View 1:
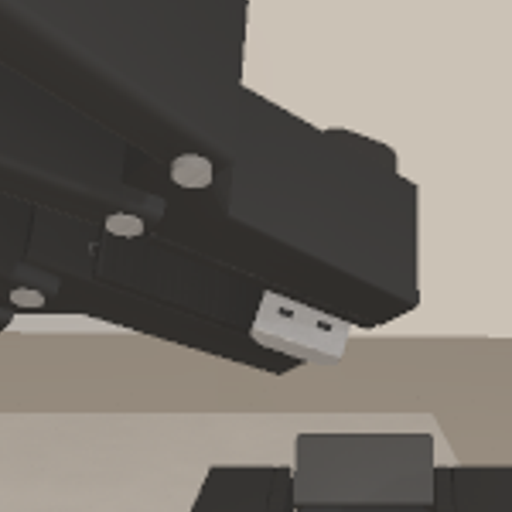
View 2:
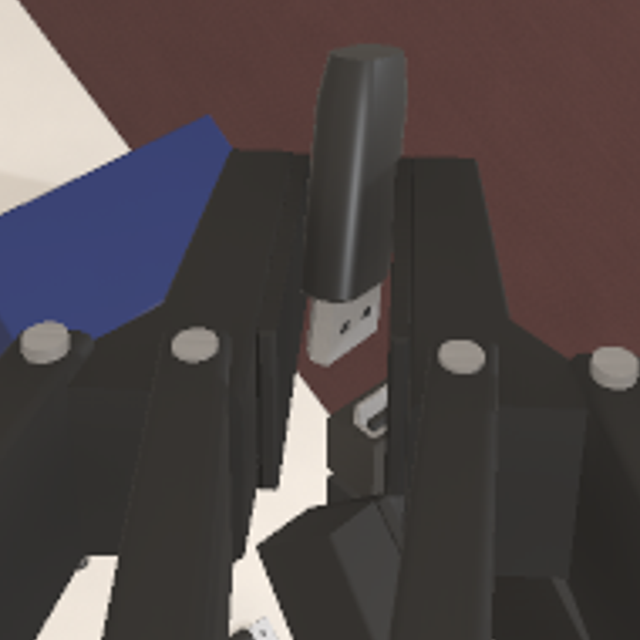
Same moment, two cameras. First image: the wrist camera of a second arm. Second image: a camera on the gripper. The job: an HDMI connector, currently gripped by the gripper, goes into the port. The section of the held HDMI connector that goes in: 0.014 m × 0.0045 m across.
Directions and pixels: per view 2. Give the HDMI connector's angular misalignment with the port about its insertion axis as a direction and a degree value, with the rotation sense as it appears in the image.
anticlockwise 16 deg
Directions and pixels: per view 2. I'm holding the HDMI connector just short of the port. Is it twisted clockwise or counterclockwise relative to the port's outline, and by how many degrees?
Counterclockwise, 16 degrees.
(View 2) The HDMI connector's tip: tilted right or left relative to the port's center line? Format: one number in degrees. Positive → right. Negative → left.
-4
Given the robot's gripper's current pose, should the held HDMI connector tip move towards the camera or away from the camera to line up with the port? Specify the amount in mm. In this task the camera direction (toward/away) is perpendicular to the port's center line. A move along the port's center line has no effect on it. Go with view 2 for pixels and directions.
7.4 mm away
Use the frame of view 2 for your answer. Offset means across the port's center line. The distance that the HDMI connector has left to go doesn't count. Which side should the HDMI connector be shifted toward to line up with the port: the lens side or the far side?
the far side
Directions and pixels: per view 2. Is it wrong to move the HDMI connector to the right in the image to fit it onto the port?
No
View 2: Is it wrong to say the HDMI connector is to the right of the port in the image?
Yes
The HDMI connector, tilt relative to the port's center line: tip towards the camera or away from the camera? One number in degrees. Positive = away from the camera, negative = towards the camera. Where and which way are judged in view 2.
-13
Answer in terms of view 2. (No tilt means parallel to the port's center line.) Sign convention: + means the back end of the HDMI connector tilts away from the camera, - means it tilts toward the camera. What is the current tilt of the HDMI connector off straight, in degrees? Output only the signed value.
+13
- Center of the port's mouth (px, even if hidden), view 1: (365, 445)
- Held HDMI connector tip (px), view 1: (294, 349)
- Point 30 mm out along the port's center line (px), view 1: (369, 263)
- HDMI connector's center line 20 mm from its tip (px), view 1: (327, 246)
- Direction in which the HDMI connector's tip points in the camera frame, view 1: [-0.21, 0.80, -0.56]
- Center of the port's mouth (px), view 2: (396, 400)
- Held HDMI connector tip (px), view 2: (339, 344)
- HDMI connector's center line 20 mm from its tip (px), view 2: (352, 205)
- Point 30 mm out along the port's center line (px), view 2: (402, 227)
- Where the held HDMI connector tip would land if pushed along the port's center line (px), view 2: (337, 433)
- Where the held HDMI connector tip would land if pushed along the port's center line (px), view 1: (288, 447)
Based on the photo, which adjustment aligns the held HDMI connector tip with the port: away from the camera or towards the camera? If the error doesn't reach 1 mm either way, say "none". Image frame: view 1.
Towards
